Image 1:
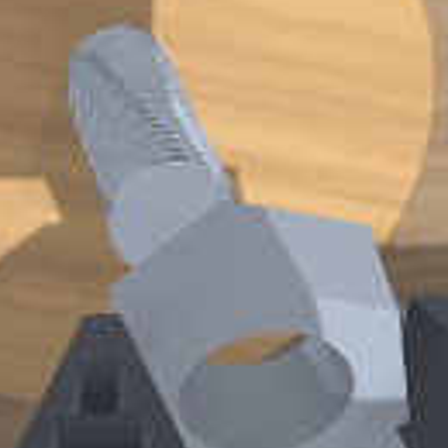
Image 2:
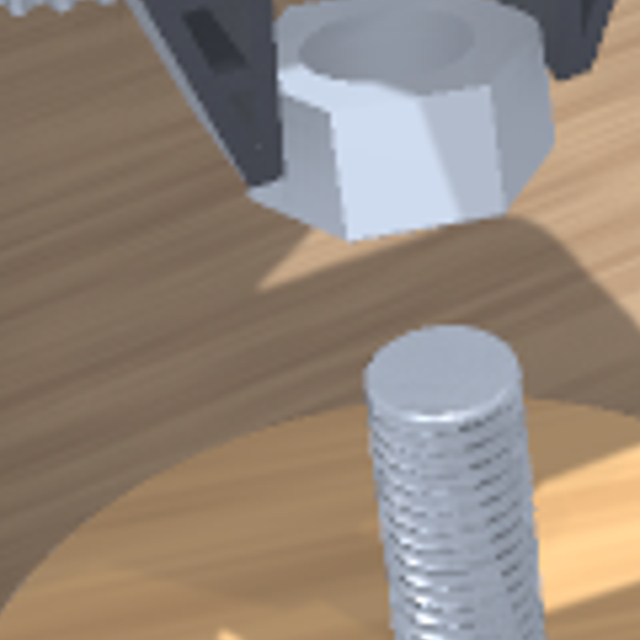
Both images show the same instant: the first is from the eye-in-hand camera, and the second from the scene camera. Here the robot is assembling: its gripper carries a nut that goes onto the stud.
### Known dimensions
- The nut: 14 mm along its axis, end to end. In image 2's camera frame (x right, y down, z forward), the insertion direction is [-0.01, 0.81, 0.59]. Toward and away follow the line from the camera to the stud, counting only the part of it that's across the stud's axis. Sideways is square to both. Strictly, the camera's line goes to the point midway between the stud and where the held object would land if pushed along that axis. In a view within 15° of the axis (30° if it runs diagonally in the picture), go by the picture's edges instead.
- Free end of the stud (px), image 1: (172, 220)
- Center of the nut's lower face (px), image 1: (244, 308)
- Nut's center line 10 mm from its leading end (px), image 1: (259, 371)
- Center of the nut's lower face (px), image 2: (404, 173)
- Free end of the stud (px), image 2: (441, 369)
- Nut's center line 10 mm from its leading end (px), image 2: (391, 79)
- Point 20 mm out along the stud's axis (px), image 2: (423, 209)
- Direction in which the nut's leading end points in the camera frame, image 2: [0.04, 0.89, 0.45]
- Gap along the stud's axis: 27.0 mm
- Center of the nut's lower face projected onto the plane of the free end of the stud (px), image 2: (428, 393)
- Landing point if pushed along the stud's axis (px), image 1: (196, 199)
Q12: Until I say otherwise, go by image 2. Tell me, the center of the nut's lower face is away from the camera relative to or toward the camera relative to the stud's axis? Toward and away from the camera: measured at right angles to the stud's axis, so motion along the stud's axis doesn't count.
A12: Toward
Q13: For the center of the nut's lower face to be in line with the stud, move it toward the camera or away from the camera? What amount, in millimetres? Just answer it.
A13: Away, 3.6 mm
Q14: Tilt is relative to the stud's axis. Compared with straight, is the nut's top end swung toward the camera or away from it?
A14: The top end is swung away from the camera.
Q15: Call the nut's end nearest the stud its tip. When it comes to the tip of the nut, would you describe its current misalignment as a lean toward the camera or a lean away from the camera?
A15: Toward
